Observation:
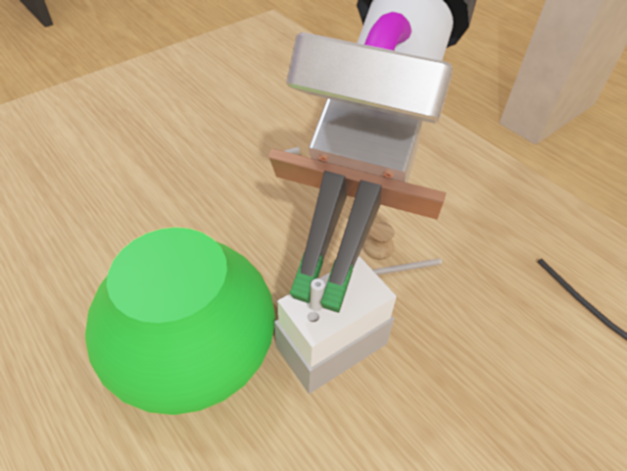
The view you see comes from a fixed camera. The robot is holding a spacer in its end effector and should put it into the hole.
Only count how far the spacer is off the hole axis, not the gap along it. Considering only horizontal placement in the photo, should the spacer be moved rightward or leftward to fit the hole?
It should be moved leftward.

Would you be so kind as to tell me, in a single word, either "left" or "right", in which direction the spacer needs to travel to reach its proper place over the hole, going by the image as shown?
left
